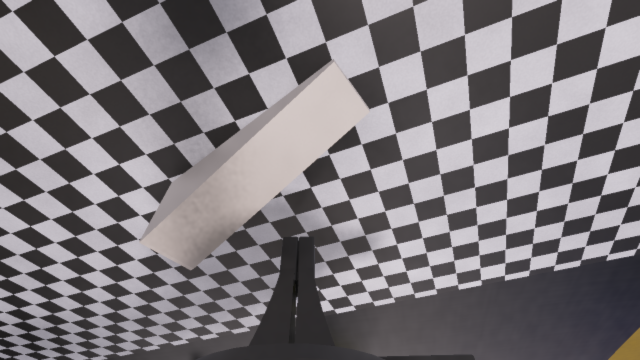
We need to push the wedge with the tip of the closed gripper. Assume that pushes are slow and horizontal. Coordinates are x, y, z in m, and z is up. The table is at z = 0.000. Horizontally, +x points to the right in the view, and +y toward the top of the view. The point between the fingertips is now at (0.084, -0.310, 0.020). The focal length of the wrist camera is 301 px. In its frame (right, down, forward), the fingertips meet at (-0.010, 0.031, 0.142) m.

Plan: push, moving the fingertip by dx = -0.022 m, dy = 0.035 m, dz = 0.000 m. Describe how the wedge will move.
It slides, and turns counterclockwise by about 20° (seen from above).

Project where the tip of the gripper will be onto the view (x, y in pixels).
(240, 191)
